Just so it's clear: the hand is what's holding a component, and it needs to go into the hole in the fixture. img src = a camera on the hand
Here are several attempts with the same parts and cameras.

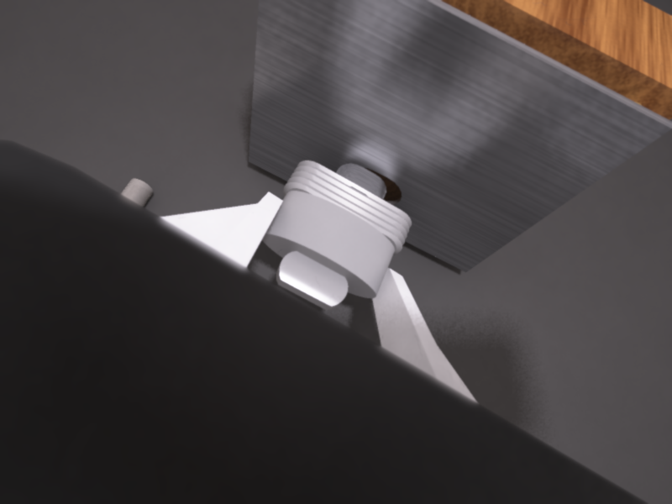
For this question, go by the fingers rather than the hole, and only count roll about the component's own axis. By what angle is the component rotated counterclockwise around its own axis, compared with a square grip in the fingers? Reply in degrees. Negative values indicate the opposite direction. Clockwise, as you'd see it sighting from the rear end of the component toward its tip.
7
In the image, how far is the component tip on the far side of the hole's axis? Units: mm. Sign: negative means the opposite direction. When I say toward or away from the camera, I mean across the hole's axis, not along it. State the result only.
-2.4
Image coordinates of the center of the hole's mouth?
[373, 187]

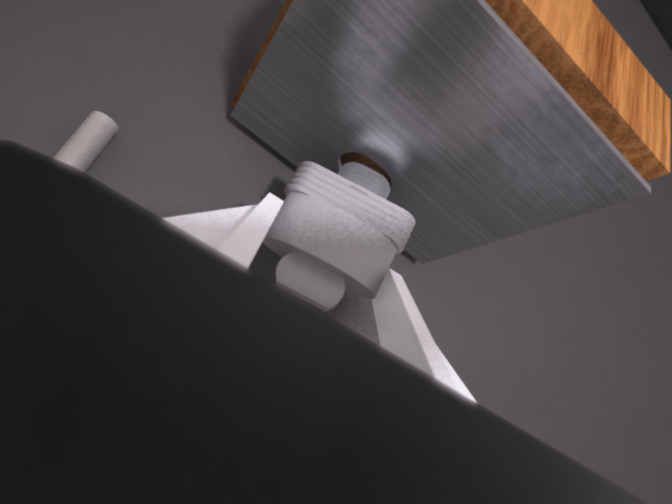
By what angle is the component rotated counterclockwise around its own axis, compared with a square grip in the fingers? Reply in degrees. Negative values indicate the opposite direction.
12
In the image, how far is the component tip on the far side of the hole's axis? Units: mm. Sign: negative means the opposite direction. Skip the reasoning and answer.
-3.1
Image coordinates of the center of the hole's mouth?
[364, 174]

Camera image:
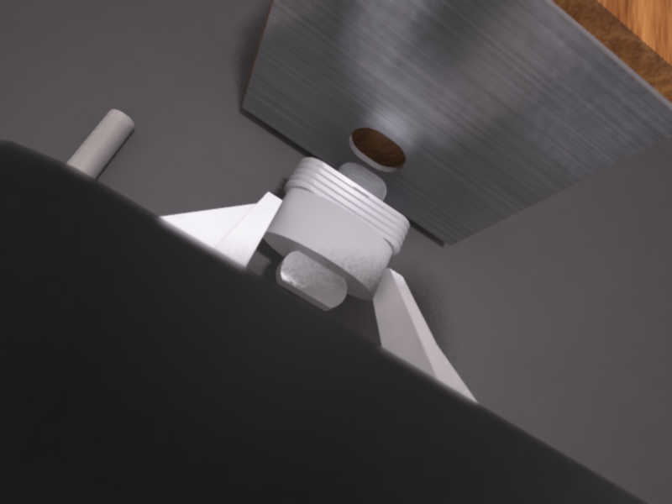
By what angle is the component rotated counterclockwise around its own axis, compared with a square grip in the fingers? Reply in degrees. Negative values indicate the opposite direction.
0
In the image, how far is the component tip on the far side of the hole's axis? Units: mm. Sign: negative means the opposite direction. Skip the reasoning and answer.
6.2
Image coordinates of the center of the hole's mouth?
[377, 150]

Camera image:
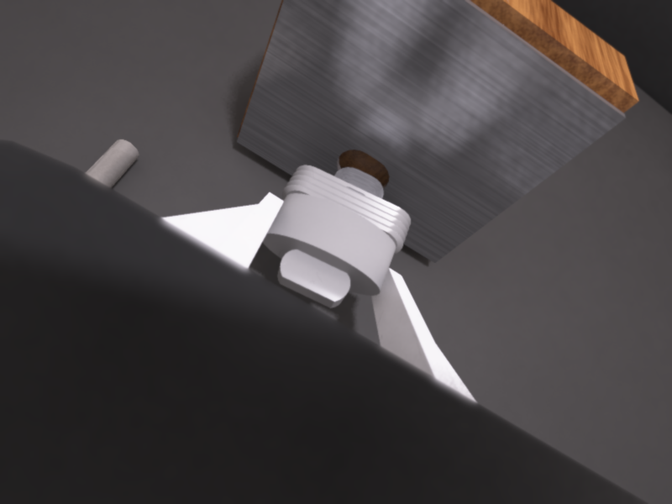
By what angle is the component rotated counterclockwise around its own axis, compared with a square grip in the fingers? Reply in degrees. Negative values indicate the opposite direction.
12
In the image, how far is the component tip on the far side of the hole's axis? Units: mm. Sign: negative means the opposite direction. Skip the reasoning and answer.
-4.0
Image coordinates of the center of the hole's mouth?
[362, 171]

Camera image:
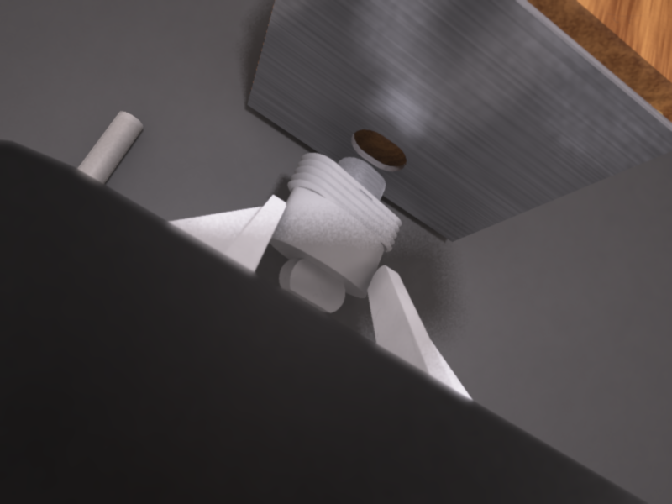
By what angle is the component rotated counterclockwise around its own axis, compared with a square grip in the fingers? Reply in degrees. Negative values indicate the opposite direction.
-21
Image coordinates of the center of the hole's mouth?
[378, 151]

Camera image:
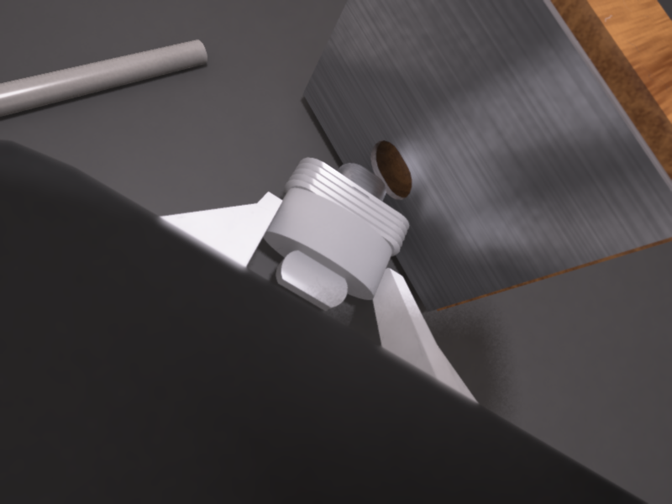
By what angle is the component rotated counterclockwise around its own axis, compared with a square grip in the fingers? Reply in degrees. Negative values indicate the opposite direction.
0
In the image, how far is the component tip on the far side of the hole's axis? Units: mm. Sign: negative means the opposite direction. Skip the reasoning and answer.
8.0
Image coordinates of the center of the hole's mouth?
[390, 170]

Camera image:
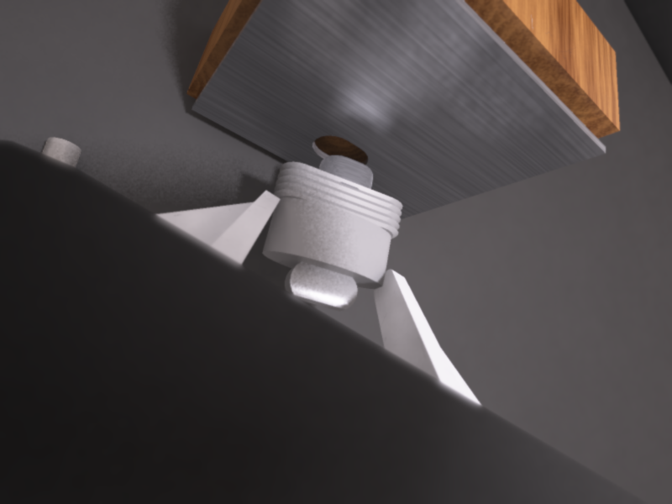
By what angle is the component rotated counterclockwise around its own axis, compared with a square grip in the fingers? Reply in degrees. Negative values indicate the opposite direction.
-1
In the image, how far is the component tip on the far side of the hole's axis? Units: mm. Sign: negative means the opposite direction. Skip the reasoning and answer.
-5.3
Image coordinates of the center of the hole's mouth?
[340, 153]
